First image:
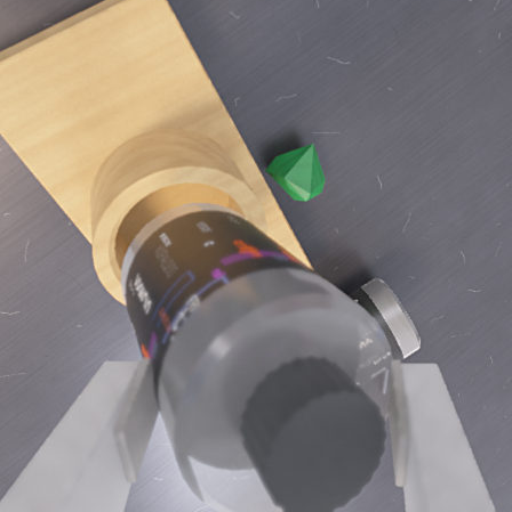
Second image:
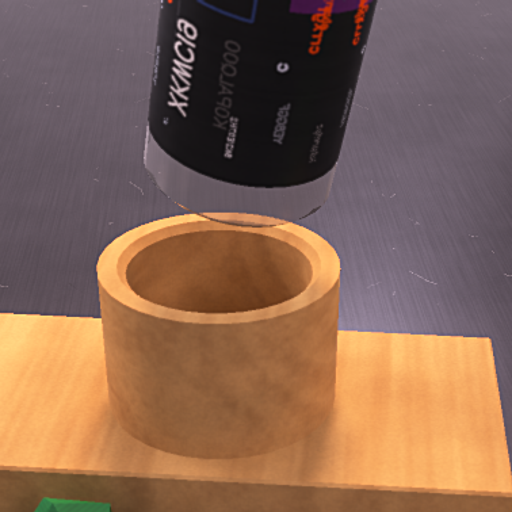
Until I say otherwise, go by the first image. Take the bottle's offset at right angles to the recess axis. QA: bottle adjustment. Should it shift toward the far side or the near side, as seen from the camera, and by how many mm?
Far side, 5.1 mm
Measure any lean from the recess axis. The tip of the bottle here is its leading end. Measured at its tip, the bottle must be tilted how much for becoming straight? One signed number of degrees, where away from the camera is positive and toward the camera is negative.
-12°
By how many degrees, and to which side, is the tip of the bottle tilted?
7° to the left
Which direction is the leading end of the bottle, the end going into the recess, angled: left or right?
left
